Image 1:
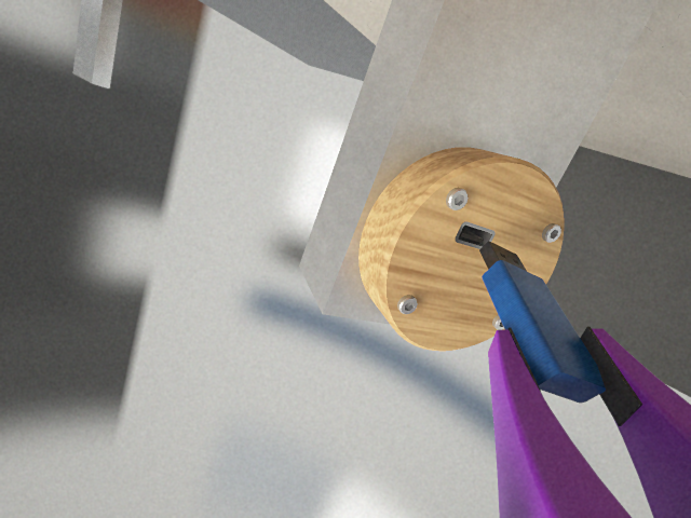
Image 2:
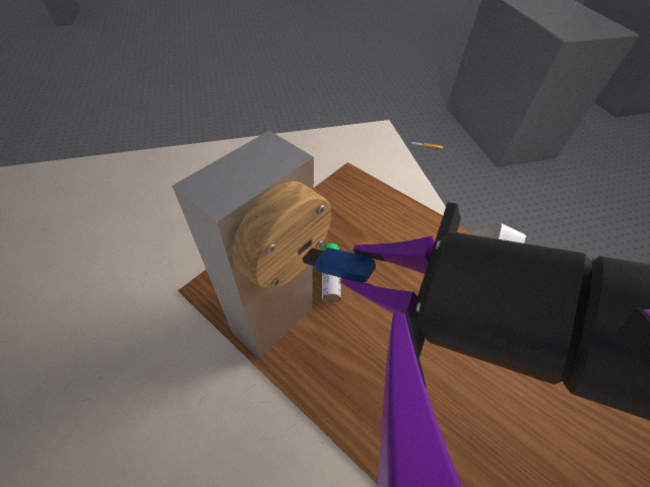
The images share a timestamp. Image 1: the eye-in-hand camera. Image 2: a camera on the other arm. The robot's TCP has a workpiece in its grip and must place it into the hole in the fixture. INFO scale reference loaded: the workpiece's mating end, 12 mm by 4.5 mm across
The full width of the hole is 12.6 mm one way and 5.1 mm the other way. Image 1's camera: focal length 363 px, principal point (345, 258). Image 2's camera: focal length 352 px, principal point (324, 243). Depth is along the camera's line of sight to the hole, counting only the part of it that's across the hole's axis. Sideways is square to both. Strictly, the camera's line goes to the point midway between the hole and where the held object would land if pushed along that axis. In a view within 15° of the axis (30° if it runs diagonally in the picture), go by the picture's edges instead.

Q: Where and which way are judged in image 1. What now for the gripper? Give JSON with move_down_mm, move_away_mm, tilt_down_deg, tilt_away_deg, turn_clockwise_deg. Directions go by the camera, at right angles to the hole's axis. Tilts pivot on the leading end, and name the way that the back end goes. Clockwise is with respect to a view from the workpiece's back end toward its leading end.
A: {"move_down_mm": -0.7, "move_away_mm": -5.2, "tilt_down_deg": -21, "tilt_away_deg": 8, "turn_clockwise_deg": -4}
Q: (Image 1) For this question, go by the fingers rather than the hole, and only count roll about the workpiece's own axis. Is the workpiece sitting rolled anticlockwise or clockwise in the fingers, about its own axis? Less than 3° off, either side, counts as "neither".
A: Clockwise
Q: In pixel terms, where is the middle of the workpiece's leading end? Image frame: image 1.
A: (498, 252)
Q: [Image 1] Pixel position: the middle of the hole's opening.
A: (475, 236)
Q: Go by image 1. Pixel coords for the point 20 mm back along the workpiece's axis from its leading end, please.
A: (522, 297)
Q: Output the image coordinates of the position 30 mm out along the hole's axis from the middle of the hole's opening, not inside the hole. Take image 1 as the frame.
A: (548, 278)
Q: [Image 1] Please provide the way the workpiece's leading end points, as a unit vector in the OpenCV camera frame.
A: [-0.01, -0.63, 0.77]
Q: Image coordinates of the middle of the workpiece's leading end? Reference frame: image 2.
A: (307, 255)
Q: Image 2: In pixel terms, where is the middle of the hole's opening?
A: (305, 247)
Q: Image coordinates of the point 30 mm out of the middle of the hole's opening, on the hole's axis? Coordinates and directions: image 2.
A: (338, 271)
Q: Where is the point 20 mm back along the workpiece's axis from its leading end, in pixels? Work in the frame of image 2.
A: (332, 261)
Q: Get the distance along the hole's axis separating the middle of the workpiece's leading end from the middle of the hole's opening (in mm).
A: 7
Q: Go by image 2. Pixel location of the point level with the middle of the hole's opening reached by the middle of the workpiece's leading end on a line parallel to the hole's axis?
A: (300, 249)
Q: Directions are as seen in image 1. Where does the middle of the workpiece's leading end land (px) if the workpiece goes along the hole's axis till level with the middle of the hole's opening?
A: (484, 244)
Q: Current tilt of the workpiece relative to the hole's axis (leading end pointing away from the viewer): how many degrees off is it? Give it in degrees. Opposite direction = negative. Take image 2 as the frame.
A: 12
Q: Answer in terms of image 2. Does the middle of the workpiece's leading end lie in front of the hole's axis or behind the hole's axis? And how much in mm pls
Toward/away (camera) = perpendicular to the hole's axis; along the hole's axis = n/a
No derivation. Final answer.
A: 4 mm in front
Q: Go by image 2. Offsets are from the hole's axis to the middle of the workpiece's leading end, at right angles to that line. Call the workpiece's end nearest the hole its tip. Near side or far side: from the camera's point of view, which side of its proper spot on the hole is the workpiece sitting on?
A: Near side
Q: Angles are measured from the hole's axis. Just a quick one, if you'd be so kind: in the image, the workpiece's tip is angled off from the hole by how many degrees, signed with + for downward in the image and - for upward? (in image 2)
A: +19°
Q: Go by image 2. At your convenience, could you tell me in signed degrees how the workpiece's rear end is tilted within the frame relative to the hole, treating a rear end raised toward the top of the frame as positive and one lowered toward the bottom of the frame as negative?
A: +19°
